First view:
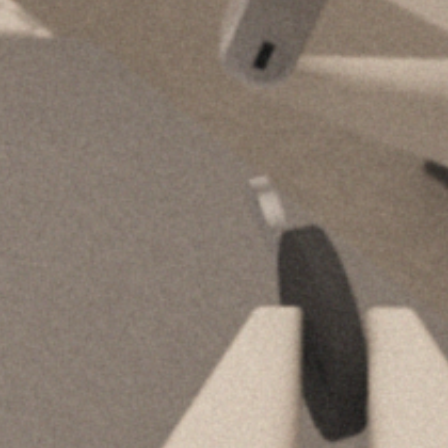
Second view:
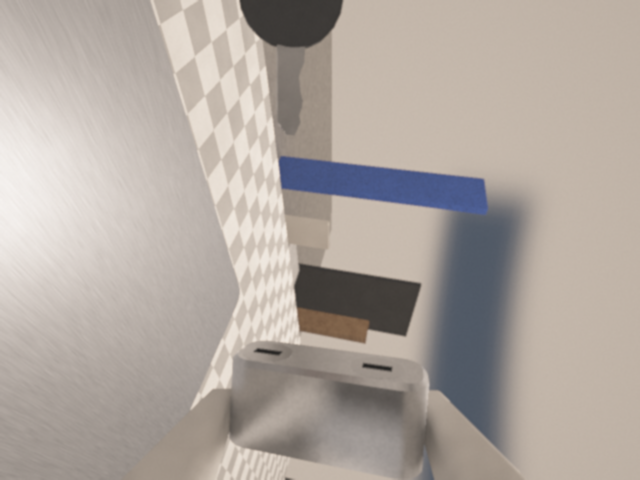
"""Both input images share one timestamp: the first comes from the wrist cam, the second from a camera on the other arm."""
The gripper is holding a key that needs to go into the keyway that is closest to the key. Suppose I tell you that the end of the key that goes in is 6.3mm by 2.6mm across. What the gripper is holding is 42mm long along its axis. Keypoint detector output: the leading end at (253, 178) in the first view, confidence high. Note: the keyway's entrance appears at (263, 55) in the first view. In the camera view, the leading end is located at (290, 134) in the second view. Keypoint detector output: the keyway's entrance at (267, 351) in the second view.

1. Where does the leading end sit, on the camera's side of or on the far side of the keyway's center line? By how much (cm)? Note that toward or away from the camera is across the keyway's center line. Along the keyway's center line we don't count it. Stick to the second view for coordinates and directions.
0.28 cm to the far side

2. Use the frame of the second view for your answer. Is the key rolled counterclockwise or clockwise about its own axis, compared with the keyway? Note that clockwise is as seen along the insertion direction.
counterclockwise

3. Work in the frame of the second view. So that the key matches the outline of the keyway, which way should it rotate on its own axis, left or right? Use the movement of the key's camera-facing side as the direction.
left

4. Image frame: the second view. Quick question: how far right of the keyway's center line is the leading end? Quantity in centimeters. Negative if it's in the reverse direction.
0.28

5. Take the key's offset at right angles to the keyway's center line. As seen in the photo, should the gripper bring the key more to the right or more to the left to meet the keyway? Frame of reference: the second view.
It should bring it more to the left.

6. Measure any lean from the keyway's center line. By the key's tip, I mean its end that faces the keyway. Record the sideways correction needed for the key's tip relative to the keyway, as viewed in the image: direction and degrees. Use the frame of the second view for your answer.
Left, 3°

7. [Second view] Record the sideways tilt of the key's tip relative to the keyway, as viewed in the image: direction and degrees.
Right, 3°

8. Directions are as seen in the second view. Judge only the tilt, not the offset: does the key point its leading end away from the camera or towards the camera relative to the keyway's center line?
away

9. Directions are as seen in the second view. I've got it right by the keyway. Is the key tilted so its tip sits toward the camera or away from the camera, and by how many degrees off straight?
Tip away from the camera, 15°

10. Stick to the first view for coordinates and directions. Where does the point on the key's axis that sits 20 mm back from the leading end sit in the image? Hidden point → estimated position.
(292, 268)

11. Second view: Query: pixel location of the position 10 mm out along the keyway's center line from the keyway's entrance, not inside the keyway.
(269, 311)

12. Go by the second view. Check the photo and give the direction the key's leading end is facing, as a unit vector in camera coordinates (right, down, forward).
[-0.03, 0.95, 0.32]

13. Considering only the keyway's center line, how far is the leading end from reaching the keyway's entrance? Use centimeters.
5.35 cm

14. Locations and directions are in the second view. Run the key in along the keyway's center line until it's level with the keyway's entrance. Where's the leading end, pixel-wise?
(279, 348)

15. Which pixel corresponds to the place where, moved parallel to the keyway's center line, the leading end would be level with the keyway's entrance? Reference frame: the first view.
(251, 43)
